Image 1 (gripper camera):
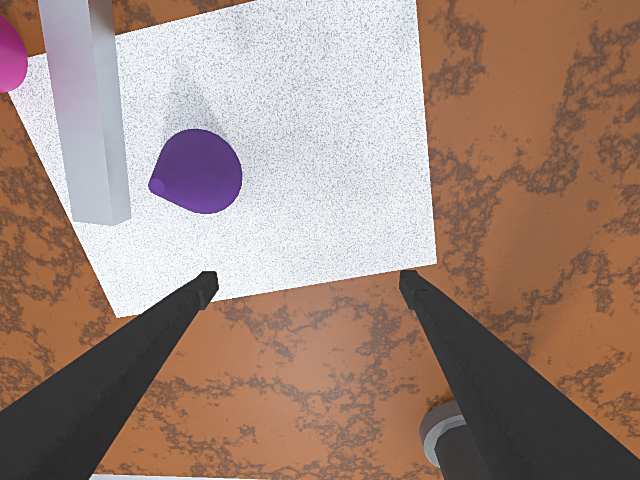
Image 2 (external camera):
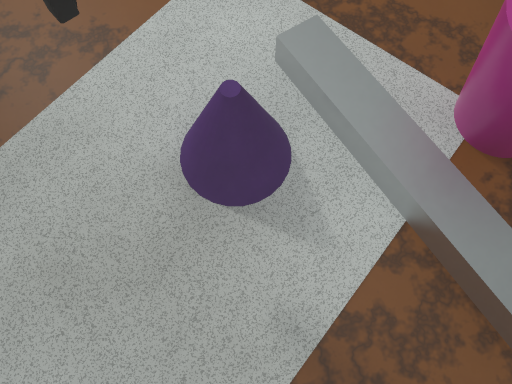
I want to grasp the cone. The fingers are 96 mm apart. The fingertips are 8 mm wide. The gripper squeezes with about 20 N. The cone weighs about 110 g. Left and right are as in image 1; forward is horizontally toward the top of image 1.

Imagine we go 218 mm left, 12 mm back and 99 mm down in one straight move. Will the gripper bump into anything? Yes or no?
No
